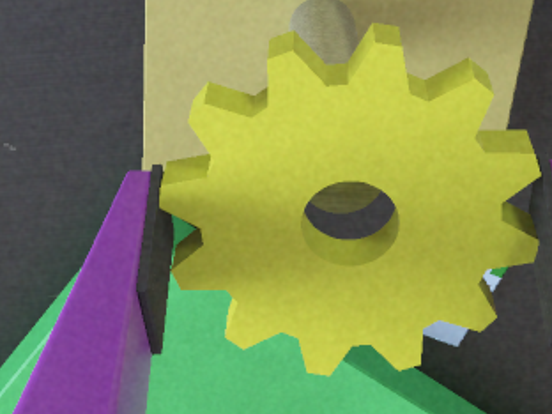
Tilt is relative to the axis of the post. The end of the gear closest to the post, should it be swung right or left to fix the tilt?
It should be swung left.
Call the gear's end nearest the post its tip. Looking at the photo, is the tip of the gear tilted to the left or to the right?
To the right.
